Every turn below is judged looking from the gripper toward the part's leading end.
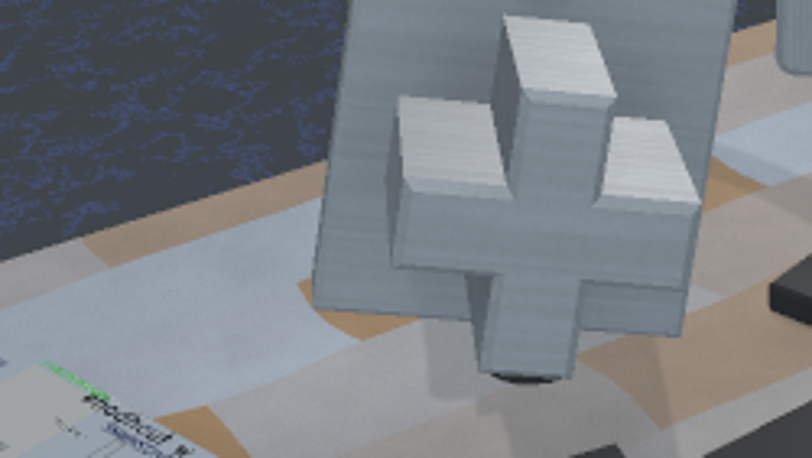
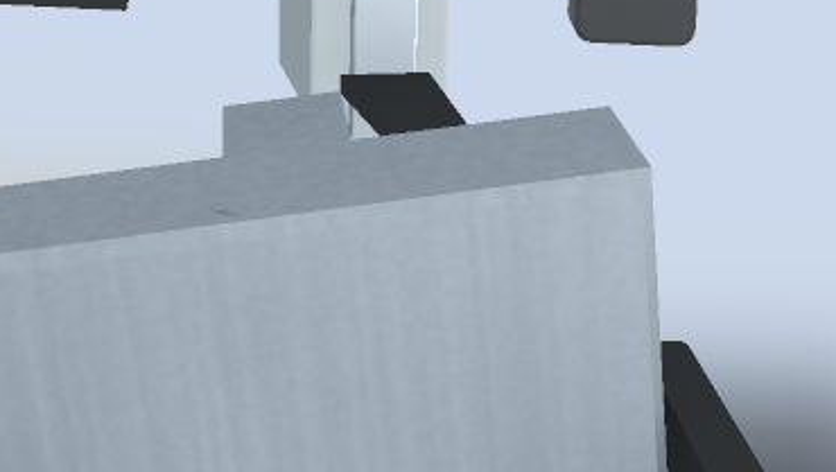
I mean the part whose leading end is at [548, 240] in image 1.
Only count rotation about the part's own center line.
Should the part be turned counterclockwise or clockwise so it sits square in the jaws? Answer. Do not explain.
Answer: clockwise

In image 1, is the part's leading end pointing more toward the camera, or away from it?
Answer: toward

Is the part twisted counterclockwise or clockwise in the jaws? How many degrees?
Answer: 8° counterclockwise
